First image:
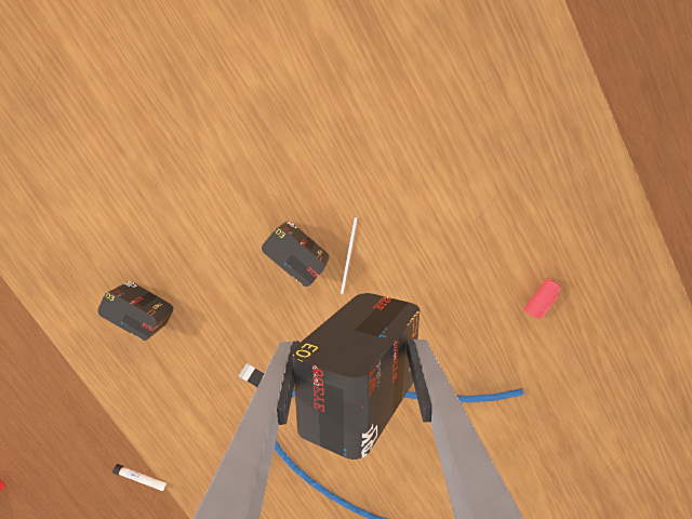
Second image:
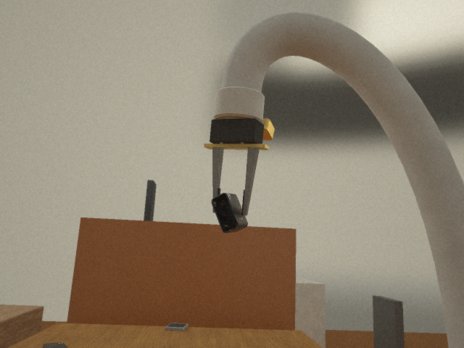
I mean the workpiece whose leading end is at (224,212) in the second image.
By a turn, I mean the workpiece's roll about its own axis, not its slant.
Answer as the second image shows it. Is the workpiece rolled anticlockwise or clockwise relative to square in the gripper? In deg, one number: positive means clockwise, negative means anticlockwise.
-29
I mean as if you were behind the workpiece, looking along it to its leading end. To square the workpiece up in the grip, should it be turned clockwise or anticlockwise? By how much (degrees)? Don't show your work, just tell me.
Anticlockwise, 29°
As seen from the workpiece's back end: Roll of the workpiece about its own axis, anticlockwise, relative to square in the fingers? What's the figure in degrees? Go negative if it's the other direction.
-29
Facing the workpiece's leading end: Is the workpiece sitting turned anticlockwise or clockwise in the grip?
Anticlockwise
